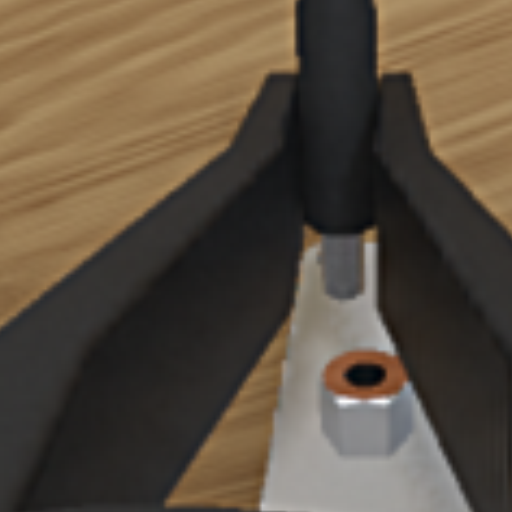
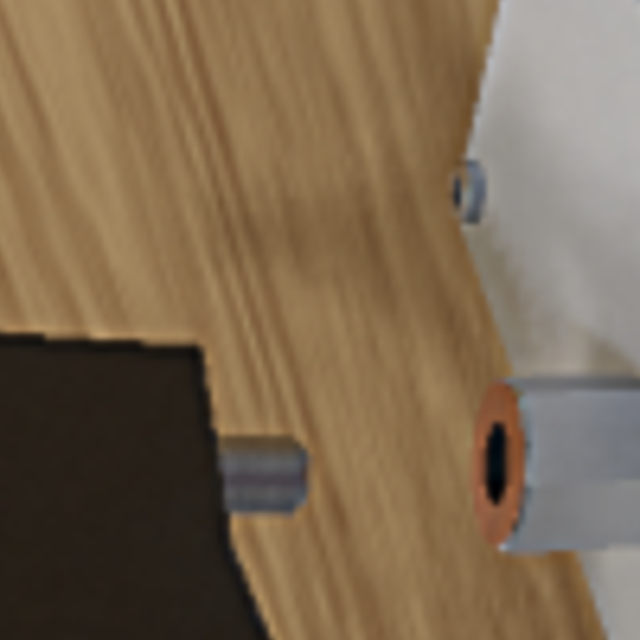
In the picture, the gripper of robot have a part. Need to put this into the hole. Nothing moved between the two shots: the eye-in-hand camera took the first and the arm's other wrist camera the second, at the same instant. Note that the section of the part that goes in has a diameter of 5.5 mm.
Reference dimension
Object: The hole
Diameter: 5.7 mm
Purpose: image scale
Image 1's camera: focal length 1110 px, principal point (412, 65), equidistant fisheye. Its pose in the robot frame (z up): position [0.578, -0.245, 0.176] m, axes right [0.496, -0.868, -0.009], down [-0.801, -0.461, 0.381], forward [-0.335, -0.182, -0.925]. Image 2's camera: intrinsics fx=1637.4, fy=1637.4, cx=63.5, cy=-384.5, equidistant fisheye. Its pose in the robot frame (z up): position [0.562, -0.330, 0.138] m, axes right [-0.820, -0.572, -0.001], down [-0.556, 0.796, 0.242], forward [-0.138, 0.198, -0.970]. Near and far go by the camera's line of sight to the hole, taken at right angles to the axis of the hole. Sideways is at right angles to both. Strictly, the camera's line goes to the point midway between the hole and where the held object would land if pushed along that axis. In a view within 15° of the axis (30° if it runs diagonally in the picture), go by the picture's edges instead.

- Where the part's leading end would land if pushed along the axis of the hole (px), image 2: (484, 476)
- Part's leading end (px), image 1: (344, 292)
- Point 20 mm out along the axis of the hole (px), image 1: (361, 246)

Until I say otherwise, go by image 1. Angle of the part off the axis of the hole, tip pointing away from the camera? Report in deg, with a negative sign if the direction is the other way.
0.0
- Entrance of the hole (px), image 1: (365, 375)
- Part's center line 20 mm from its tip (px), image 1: (339, 151)

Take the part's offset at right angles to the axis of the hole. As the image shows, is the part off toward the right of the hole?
No

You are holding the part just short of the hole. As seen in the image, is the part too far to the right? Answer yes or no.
No
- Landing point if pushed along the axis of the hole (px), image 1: (347, 368)
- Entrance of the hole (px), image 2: (497, 463)

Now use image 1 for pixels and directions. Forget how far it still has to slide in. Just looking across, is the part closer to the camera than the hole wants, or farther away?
farther away

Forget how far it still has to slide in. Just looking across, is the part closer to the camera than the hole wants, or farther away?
farther away
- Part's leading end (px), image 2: (304, 476)
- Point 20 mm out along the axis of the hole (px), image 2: (193, 461)
